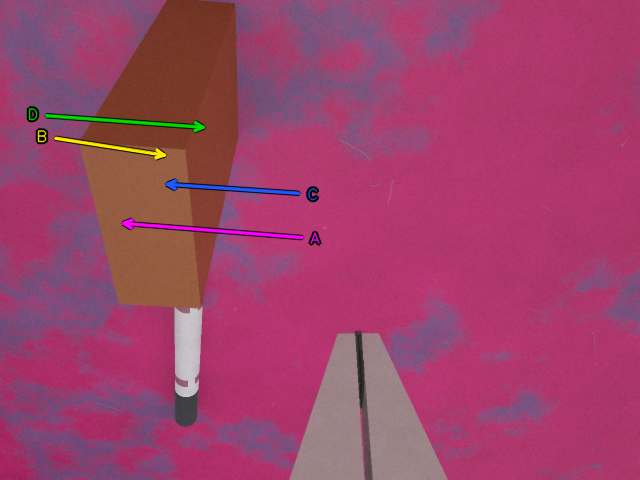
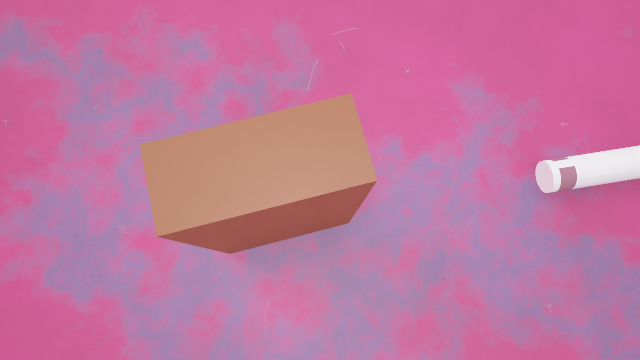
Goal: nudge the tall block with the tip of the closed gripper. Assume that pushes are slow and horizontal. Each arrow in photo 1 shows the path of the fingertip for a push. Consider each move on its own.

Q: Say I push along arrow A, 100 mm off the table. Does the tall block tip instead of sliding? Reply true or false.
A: true

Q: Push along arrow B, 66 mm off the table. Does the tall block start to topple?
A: Yes
